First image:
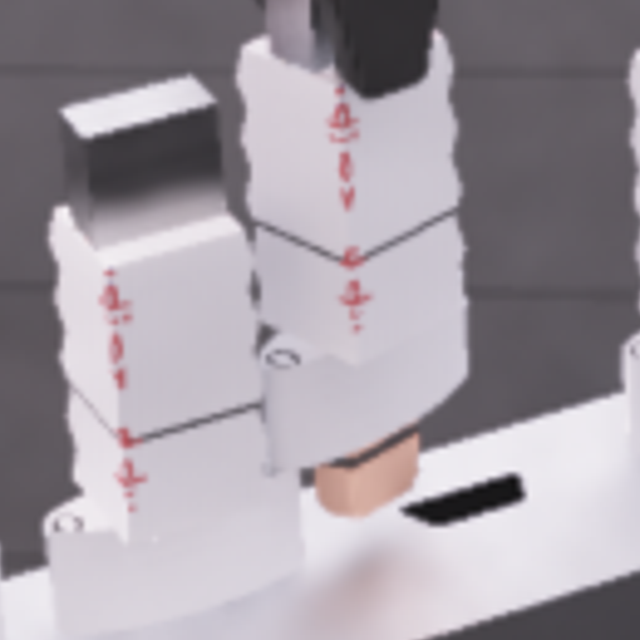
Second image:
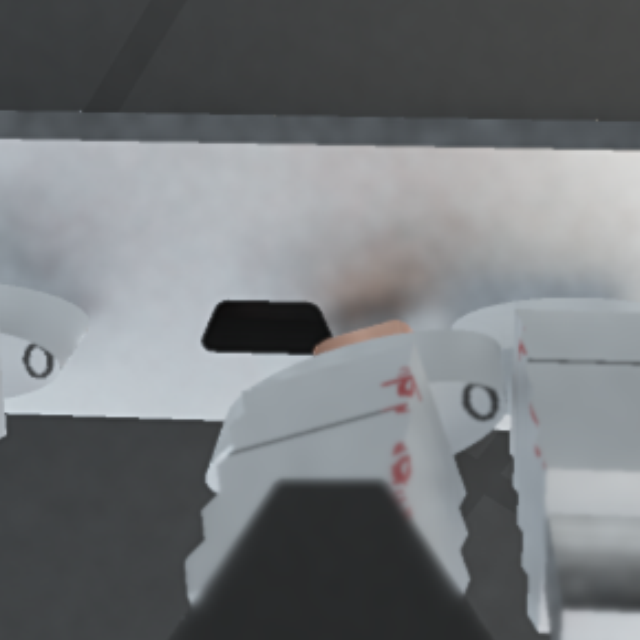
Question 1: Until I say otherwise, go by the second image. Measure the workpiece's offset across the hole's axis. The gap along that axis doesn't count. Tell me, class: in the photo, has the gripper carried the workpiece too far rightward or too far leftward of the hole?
It has carried it too far rightward.

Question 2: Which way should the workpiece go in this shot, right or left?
It should go left.

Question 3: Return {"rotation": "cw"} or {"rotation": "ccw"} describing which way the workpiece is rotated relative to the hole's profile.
{"rotation": "ccw"}
